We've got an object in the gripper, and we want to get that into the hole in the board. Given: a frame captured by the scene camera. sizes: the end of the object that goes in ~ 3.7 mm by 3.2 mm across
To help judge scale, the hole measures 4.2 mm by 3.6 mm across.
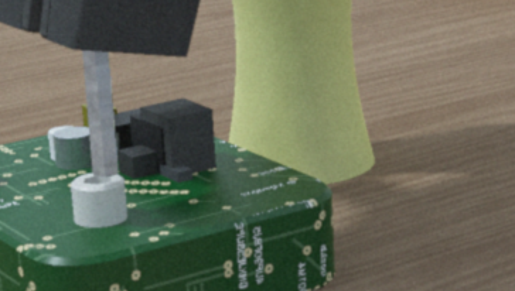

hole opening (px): (97, 179)
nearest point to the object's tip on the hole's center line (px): (96, 167)

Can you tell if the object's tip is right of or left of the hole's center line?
right
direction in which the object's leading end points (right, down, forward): [0.04, 0.93, 0.36]
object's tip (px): (105, 173)
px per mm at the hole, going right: 7.5

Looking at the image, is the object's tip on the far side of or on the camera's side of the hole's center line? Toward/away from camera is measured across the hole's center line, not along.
camera's side
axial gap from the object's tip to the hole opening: 1.7 mm
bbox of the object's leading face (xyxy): [93, 169, 118, 178]
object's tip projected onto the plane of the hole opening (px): (106, 185)
